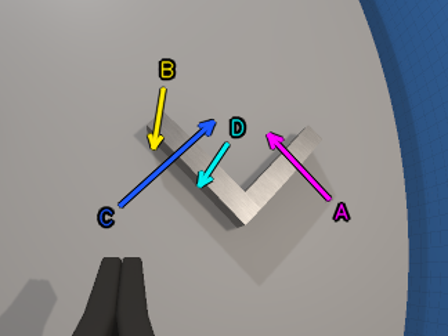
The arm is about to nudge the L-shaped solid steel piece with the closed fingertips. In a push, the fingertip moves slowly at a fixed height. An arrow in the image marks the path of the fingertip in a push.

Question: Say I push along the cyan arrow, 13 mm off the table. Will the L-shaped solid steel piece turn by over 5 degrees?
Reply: Yes
